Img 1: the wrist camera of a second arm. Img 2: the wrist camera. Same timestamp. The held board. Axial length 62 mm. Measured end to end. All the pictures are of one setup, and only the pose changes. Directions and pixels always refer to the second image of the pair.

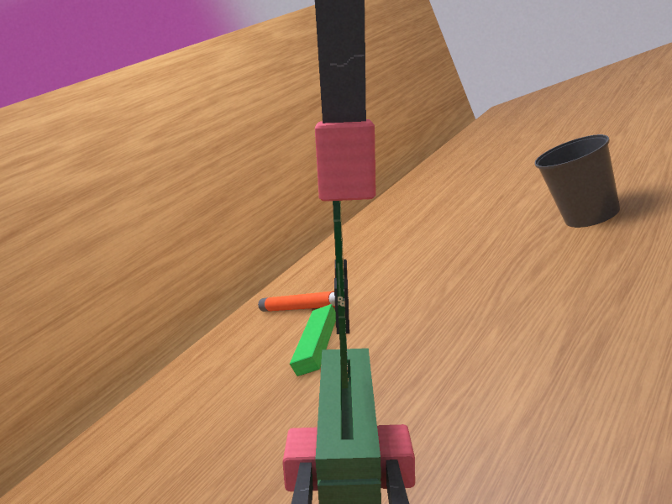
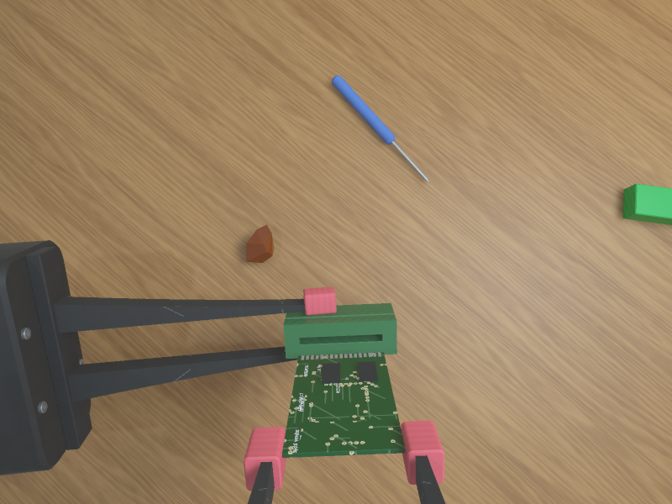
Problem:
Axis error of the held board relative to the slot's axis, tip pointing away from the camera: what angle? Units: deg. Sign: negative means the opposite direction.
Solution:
0.0

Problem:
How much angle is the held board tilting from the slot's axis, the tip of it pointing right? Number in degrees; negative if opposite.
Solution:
0.0

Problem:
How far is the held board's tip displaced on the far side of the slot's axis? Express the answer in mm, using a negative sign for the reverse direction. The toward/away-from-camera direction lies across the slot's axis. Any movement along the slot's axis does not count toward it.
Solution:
0

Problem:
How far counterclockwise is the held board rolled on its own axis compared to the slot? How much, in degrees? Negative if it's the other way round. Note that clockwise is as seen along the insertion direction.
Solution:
0.0

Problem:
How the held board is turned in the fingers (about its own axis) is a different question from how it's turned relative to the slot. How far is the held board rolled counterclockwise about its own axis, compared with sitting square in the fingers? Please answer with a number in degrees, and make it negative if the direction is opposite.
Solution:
0.0

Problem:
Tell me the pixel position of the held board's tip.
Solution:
x=341, y=355

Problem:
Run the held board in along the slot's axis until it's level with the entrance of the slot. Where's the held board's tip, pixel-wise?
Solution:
x=340, y=339

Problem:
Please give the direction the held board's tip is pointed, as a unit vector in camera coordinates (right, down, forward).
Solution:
[0.00, -0.25, 0.97]

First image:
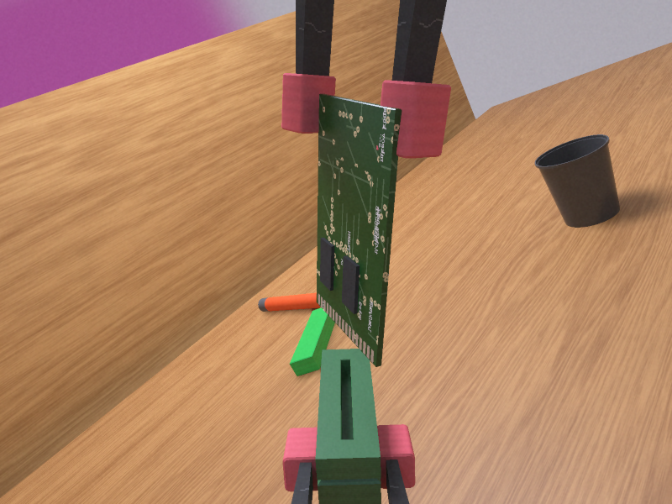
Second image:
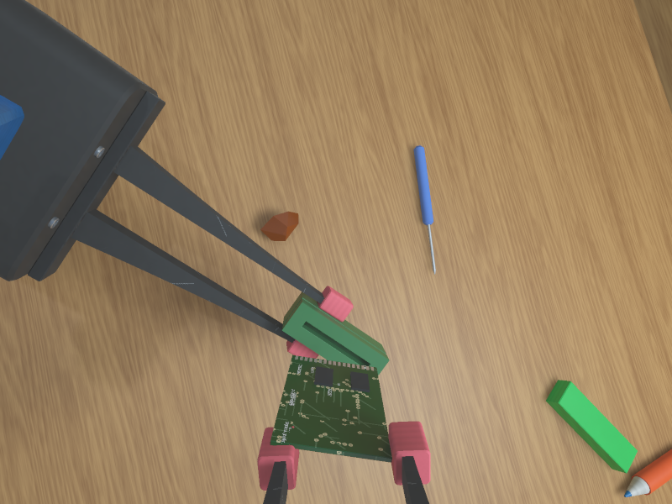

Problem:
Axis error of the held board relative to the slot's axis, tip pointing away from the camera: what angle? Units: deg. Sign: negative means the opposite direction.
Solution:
-1.1

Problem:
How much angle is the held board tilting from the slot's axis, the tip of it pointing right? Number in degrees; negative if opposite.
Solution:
4.9

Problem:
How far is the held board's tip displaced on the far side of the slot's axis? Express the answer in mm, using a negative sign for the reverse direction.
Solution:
-2

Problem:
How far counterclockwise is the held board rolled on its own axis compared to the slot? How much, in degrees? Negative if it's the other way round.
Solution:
26.9

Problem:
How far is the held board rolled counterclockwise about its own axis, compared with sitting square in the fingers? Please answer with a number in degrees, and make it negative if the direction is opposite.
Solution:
-11.2

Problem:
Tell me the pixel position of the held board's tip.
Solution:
x=334, y=362

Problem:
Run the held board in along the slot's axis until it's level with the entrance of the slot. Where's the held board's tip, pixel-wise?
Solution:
x=331, y=343

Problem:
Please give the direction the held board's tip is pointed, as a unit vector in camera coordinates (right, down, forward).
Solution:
[0.01, -0.18, 0.98]
